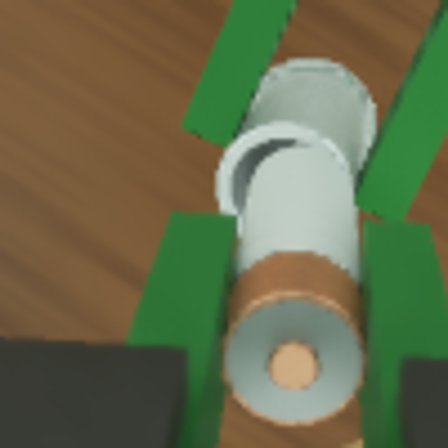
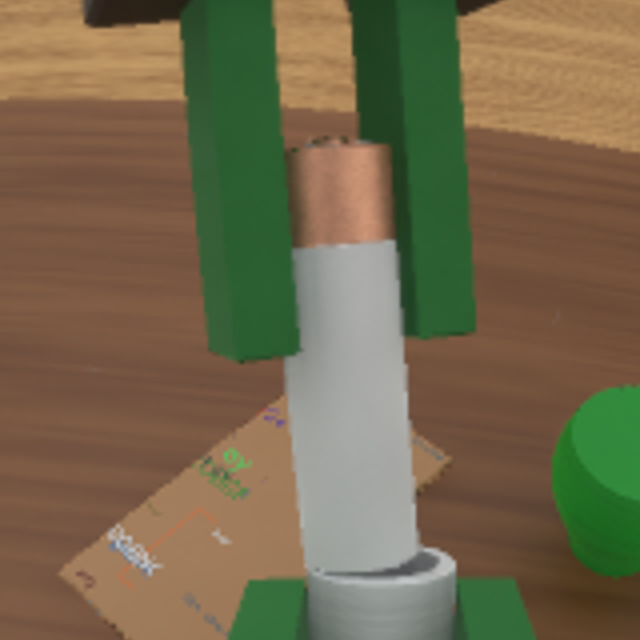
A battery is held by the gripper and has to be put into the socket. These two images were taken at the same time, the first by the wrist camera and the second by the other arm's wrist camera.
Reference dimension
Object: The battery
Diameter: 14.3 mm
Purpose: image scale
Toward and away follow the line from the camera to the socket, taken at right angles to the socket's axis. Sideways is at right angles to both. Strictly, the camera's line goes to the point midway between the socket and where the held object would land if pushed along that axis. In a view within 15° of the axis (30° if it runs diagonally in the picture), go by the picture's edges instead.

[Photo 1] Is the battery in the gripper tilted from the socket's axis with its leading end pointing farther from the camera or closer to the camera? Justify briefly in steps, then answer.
If it were straight, the battery would be seen about 20° from end-on
It's seen about 18° from end-on
Its tail end leans 20 - 18 = 2° closer to the camera, so its leading end points farther from the camera
Answer: Farther
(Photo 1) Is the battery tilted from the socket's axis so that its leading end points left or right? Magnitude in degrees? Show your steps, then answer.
Leading end at (301, 196)
50 mm back along its center line: (293, 362)
If it were straight, that would be at (244, 369)
The difference has a component of 44.1 px right
At about 10.46 px/mm, that's 44.1 / 10.46 = 4.2 mm
Its tail end leans asin(4.2 / 50) = 5° that way, so its leading end points left
Answer: Left, 5°
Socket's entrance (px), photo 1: (283, 190)
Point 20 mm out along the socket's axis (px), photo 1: (263, 244)
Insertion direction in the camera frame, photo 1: [0.03, -0.39, 0.92]
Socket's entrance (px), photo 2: (381, 561)
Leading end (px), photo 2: (361, 556)
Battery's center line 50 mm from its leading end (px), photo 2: (327, 149)
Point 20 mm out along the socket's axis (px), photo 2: (381, 402)
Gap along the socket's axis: 0.8 mm
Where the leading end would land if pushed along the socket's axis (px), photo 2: (361, 562)
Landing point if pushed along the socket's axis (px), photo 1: (301, 194)
